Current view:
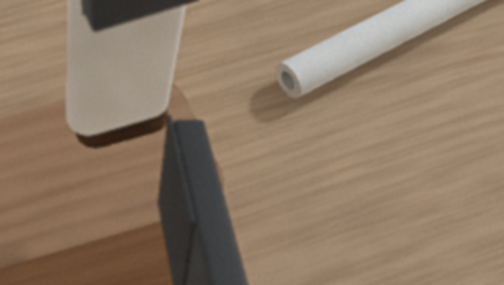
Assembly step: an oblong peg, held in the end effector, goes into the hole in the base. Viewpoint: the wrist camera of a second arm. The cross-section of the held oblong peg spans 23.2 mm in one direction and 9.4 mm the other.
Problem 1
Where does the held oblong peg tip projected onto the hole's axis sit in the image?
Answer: (126,56)

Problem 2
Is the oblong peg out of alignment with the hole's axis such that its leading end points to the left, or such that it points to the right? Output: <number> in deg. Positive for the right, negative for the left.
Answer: -1

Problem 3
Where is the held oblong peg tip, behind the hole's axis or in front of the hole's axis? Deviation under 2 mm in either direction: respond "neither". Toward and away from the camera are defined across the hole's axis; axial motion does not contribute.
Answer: in front

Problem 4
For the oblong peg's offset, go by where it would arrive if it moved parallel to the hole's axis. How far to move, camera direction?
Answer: 15 mm away from the camera.

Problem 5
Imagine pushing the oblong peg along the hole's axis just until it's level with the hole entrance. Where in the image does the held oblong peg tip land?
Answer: (112,174)

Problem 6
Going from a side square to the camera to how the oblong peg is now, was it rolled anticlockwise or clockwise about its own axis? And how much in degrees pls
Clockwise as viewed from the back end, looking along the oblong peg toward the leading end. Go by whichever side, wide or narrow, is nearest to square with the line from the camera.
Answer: 26° anticlockwise

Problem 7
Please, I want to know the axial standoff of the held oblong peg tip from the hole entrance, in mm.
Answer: 28

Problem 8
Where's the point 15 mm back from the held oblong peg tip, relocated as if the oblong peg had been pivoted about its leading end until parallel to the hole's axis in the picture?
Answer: (119,70)

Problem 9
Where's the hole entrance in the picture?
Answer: (121,123)

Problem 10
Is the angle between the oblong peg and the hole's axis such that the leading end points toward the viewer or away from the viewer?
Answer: away

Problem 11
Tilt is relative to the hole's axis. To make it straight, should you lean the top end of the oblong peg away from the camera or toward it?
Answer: away

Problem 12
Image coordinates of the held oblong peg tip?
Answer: (117,110)
